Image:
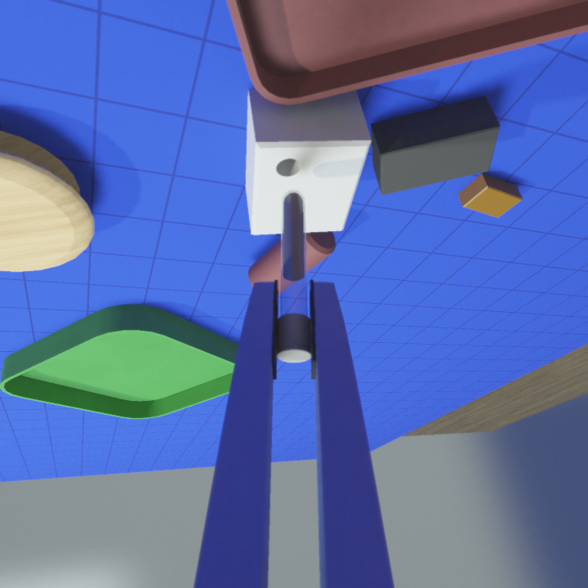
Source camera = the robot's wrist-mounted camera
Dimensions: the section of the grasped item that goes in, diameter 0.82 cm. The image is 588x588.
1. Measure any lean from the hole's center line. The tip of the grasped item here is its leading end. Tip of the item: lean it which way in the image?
Left
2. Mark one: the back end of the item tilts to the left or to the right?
left
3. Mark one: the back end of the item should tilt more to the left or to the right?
right
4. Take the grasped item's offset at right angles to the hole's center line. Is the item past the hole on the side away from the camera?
Yes
